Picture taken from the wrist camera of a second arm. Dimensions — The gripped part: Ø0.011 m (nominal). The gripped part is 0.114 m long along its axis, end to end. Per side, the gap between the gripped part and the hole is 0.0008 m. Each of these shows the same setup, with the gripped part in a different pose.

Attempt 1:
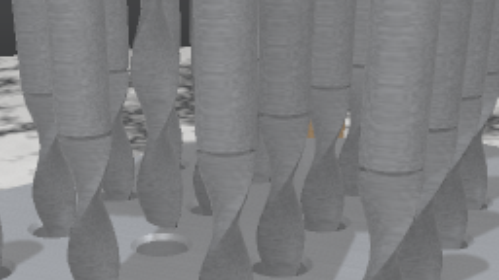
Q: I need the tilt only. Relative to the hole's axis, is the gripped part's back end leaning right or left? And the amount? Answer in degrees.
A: 0°
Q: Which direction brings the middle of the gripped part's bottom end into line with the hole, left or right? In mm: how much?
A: Left, 0.1 mm
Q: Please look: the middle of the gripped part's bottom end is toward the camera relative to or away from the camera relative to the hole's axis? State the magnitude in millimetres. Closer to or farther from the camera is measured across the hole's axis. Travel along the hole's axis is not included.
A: Away, 0.2 mm
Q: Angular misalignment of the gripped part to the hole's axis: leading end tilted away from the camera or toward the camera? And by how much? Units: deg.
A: 0°
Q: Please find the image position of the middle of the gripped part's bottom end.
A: [161, 222]
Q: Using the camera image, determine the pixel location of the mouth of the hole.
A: [161, 244]
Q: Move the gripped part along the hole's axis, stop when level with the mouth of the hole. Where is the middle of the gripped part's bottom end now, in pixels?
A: [162, 244]

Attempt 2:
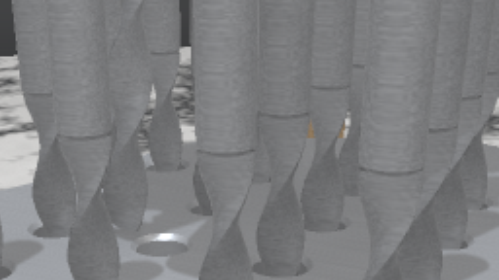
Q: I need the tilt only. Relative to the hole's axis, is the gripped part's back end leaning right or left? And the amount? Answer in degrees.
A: Right, 5°
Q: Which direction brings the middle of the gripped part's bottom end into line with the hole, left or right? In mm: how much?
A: Right, 9.0 mm
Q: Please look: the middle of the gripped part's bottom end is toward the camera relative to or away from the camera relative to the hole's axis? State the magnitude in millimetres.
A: Away, 7.2 mm
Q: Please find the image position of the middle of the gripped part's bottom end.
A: [124, 224]
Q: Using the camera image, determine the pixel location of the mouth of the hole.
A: [161, 244]
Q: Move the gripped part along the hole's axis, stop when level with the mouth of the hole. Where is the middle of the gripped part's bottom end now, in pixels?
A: [125, 235]

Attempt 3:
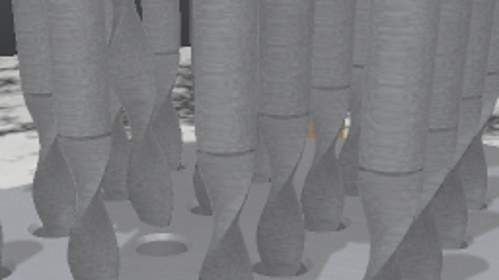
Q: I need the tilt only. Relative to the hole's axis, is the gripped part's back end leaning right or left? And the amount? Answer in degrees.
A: Left, 5°
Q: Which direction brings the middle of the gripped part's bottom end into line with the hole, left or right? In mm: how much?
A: Right, 1.6 mm
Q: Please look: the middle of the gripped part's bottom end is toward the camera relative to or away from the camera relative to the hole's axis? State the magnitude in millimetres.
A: Away, 1.3 mm
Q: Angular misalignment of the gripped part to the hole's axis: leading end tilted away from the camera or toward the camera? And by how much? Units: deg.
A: Away, 3°
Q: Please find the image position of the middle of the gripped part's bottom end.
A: [154, 220]
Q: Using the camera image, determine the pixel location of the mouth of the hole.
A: [161, 244]
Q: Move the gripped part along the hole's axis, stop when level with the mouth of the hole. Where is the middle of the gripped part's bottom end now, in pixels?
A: [155, 242]

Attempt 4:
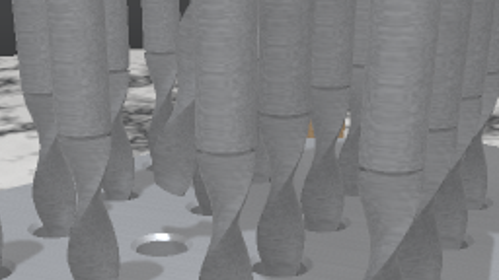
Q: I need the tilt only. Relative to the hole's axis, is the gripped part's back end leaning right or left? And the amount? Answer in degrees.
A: Right, 13°
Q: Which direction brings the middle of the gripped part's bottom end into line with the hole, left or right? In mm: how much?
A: Left, 2.2 mm
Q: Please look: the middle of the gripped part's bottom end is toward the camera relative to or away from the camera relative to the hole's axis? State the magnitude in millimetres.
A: Away, 6.0 mm
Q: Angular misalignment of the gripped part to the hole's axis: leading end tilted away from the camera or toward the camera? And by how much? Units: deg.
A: Away, 3°
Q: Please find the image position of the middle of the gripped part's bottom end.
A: [168, 187]
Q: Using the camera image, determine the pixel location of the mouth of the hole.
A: [161, 244]
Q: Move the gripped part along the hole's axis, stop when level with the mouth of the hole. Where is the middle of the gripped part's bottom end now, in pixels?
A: [170, 235]

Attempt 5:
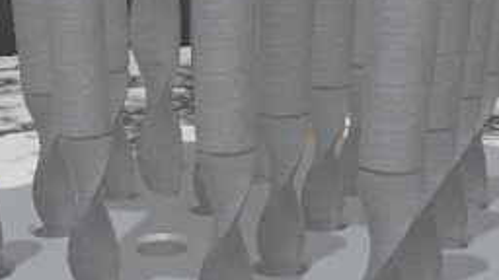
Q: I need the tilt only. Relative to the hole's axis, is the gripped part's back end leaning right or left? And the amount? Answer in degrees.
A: Left, 1°
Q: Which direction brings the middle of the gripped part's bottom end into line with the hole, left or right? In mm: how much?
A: Left, 0.3 mm
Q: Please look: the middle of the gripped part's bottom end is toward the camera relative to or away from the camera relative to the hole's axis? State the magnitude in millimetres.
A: Toward, 0.1 mm
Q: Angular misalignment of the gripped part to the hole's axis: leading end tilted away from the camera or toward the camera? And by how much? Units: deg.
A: Away, 1°
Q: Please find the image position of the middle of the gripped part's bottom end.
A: [161, 190]
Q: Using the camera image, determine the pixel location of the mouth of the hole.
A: [161, 244]
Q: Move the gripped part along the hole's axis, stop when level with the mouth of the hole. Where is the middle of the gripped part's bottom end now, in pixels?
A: [163, 244]

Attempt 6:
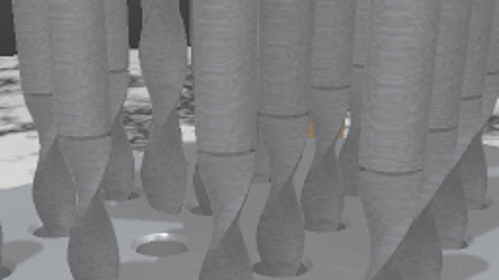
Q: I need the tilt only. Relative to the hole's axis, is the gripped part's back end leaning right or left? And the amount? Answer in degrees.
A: Right, 2°
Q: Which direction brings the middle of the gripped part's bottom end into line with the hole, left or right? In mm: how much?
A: Left, 0.8 mm
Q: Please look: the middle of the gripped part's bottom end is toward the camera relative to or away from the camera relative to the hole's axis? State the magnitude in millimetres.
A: Away, 1.3 mm
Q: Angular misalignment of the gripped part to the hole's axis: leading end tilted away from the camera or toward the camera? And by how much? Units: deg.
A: Away, 3°
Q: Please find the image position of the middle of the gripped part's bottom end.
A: [163, 207]
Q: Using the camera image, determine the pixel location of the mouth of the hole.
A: [161, 244]
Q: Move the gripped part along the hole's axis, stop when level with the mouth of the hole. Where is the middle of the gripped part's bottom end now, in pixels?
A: [165, 242]

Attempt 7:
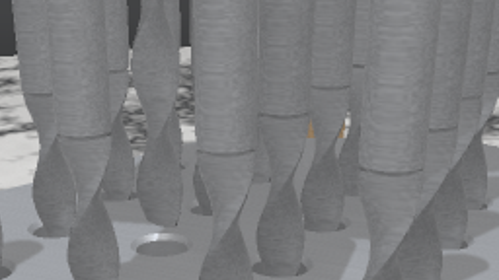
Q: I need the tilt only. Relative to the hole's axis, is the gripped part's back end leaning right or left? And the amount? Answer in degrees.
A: 0°
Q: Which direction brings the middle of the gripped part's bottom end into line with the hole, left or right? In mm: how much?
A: 0.0 mm
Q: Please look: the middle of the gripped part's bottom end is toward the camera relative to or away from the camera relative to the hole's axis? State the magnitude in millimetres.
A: 0.0 mm
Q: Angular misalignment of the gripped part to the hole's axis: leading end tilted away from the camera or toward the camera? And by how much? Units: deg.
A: 0°
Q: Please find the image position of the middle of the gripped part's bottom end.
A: [160, 221]
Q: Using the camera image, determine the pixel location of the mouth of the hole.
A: [161, 244]
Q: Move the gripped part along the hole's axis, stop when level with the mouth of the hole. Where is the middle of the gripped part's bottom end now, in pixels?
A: [161, 244]

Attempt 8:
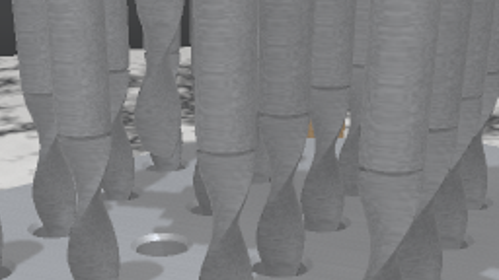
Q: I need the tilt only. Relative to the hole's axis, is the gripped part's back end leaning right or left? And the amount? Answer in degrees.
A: Right, 3°
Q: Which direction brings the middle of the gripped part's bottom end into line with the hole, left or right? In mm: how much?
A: Right, 0.2 mm
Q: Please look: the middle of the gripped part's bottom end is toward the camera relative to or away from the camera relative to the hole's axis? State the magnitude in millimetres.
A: Away, 4.6 mm
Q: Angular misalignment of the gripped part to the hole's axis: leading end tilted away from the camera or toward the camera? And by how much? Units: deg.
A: Away, 4°
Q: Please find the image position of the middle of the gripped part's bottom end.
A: [157, 150]
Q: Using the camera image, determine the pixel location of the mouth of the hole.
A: [161, 244]
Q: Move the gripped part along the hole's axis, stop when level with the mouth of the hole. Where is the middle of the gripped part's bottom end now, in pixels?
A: [160, 237]
